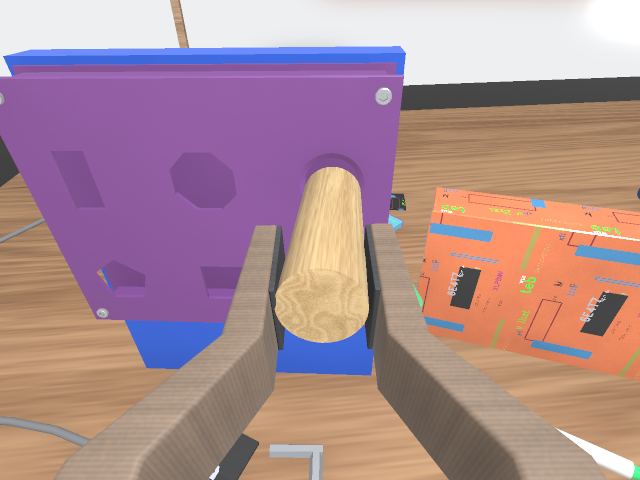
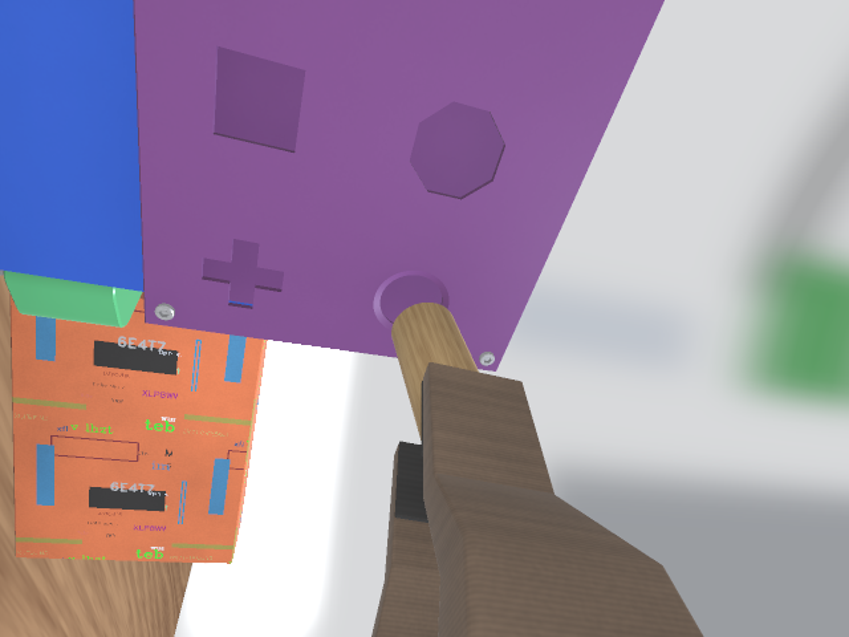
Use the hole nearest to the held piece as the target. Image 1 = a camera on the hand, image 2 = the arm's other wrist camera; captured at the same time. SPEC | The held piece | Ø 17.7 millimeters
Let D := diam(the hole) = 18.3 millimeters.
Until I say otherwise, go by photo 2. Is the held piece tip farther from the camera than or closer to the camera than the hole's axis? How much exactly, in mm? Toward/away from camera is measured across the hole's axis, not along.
Farther, 1.4 mm
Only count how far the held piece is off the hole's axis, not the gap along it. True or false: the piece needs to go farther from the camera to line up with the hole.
False
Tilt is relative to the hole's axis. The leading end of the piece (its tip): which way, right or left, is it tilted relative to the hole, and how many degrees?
Left, 5.6°
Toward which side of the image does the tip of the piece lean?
Left
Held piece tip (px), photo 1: [332, 194]
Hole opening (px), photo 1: [331, 183]
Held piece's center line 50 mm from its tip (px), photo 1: [322, 292]
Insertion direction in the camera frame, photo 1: [0.05, -0.58, 0.81]
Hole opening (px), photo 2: [411, 303]
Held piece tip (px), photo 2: [423, 329]
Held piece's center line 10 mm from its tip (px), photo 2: [431, 352]
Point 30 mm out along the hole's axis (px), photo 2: [423, 371]
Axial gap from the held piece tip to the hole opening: 11.4 mm
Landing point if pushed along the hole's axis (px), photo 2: [418, 306]
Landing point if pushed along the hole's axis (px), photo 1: [333, 177]
